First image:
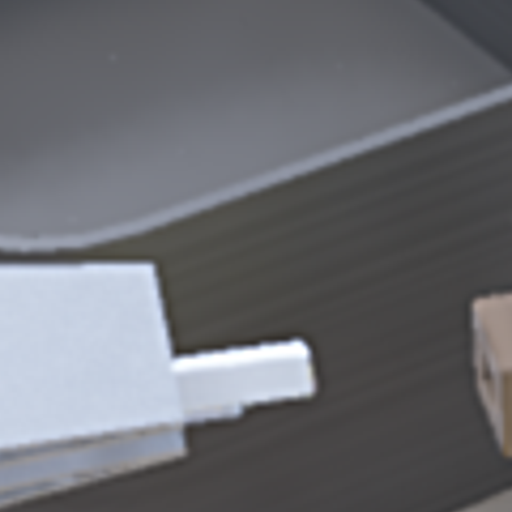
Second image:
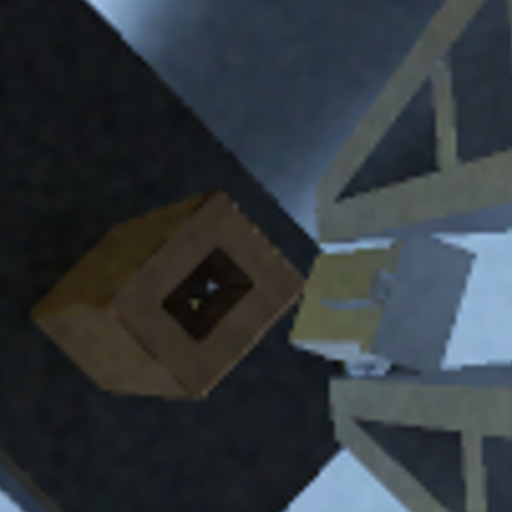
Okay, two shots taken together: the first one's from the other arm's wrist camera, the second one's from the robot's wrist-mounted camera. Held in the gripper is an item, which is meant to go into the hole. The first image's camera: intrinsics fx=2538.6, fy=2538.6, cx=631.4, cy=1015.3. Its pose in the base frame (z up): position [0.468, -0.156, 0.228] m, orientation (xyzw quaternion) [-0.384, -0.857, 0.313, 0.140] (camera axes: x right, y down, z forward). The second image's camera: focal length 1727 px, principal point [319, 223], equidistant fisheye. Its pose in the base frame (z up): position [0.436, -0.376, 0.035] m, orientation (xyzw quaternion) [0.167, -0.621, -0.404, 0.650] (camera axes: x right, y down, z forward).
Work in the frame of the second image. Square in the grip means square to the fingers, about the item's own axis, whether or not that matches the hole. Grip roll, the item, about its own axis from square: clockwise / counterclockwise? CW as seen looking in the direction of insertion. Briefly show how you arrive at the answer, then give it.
Across its tip, its midline runs from [314, 352] to [343, 263]
Square in the fingers, that would run from [332, 355] to [325, 260]
So it's rolled about 23° clockwise
Answer: Clockwise
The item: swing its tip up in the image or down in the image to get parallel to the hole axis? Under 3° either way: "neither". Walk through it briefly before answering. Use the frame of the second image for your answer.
Tip at [328, 307]
10 mm back along its center line: [379, 305]
If it were straight, that would be at [376, 303]
The difference has a component of 1.7 px down in the image
At about 14.63 px/mm, that's 1.7 / 14.63 = 0.1 mm
Its tail end leans asin(0.1 / 10) = 1° that way, so its tip points up in the image
Answer: neither
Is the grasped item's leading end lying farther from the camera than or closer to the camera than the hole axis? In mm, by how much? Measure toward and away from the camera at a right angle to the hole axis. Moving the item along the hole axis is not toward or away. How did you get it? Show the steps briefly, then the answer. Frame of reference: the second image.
The second image: tip at [328, 307], hole at [208, 294]
The first image: tip at [308, 368], hole at [488, 379]
Let g be the gap along the axis, d the offset away from the second image's camera, and s the offset downward in the second image
s ≈ 2.1 mm
In the second image it looks 8.7 mm out along the axis: 0.26 g + 0.96 d - 0.03 s = 8.7
In the first image it looks 19.2 mm out along the axis: 0.99 g + 0.04 d - 0.15 s = 19.2
Solving: g = 19.6 mm, d = 3.8 mm
Answer: Farther, 3.8 mm
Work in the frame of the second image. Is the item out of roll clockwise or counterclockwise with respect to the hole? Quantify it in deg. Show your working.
Across its tip, its midline runs from [314, 352] to [343, 263]
Matched to the hole, that would run from [297, 341] to [360, 274]
So it's rolled about 26° counterclockwise
Answer: Counterclockwise, 26°
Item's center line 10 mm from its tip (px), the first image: [216, 380]
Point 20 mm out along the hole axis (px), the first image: [311, 407]
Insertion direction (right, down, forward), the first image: [0.97, -0.20, 0.17]
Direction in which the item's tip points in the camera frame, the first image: [0.97, -0.18, 0.18]
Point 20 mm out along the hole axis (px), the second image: [279, 284]
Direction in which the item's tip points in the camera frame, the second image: [-0.34, 0.06, 0.94]
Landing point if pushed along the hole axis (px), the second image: [253, 314]
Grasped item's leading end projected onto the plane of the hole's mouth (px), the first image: [484, 340]
